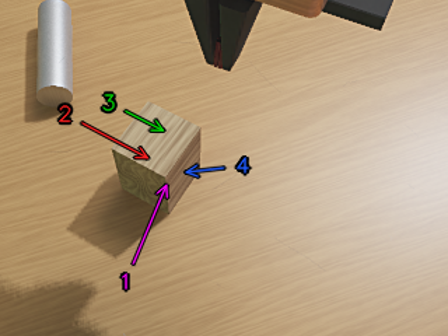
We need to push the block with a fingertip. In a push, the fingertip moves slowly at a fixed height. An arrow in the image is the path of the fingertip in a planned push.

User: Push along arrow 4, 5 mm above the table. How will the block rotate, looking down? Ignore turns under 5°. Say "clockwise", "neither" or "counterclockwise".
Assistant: counterclockwise
